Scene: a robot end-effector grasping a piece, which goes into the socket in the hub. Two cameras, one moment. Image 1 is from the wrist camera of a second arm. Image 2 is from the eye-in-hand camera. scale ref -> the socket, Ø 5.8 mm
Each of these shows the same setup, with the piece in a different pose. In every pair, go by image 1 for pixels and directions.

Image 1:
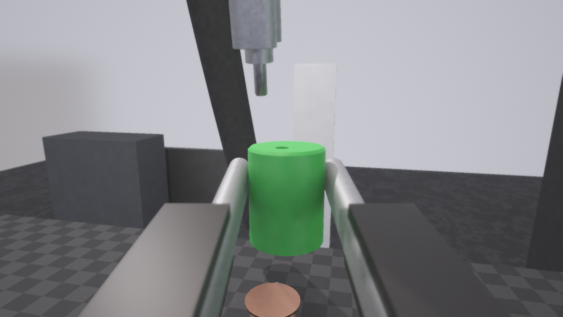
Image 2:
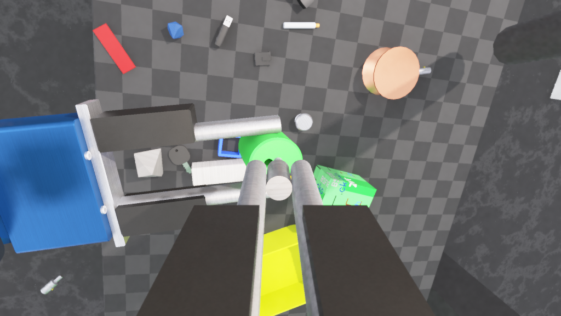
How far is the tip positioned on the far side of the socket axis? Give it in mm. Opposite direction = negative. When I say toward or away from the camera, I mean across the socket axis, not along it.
0.8

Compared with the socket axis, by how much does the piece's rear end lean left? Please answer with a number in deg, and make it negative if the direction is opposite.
2

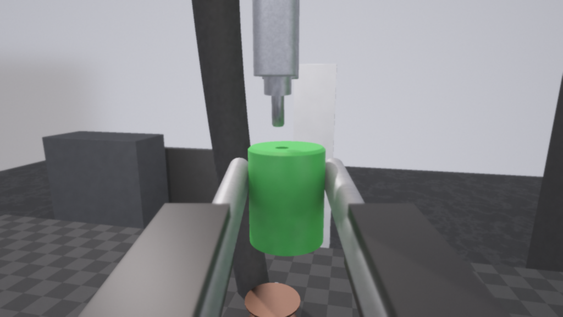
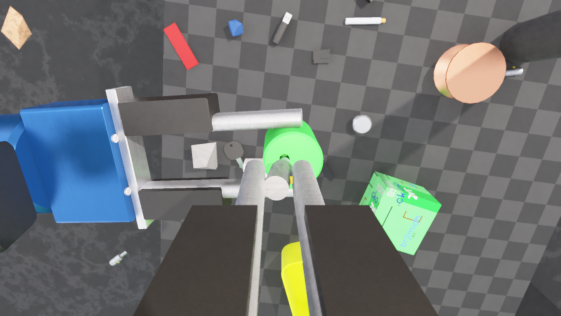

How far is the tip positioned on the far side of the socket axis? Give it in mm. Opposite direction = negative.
0.1

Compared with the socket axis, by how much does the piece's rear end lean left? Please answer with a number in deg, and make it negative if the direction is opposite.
1

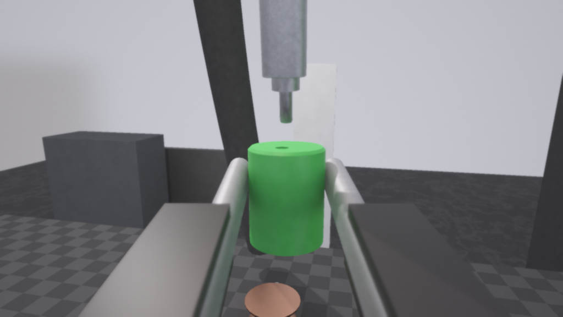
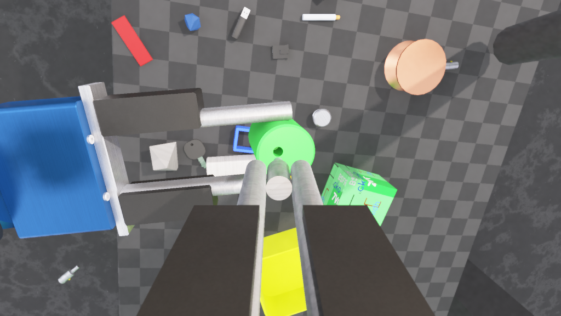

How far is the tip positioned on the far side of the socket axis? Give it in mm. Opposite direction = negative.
-2.3

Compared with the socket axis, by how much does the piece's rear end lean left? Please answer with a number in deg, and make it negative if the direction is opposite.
1

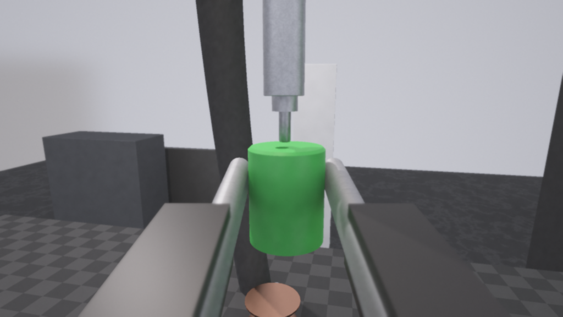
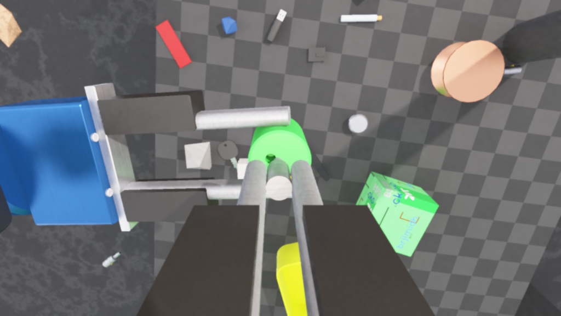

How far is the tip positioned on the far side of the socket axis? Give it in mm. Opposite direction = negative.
3.7

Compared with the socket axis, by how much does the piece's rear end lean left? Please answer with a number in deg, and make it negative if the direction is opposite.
0

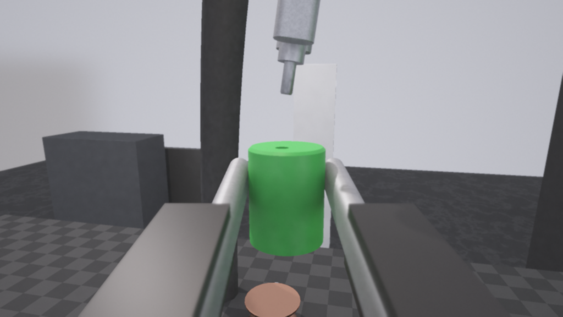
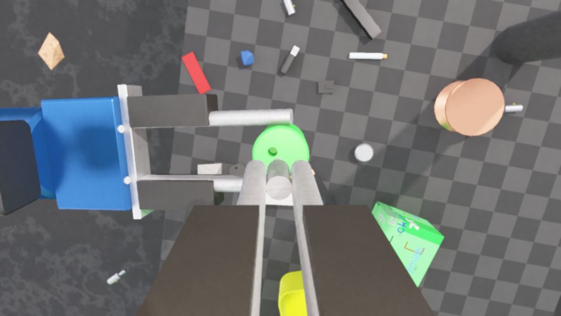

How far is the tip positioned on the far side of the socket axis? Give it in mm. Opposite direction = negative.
4.0

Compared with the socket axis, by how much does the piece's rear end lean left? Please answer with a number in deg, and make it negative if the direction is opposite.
-8
